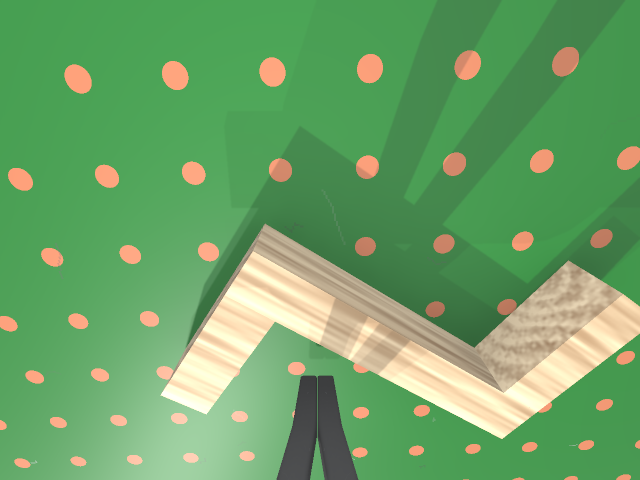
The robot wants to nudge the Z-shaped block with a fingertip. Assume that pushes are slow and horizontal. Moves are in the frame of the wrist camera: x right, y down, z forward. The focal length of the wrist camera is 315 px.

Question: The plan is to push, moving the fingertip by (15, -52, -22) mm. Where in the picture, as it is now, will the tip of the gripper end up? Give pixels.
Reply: (362, 256)

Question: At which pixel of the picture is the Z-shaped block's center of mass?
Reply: (389, 336)

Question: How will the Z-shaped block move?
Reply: It slides, and turns clockwise by about 25° (seen from above).

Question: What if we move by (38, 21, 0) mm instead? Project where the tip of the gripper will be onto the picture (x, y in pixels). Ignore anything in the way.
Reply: (412, 435)

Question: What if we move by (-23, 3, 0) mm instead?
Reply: (260, 391)

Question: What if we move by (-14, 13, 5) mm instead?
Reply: (284, 409)

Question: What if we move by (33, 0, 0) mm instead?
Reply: (399, 383)

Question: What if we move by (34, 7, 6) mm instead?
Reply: (398, 394)
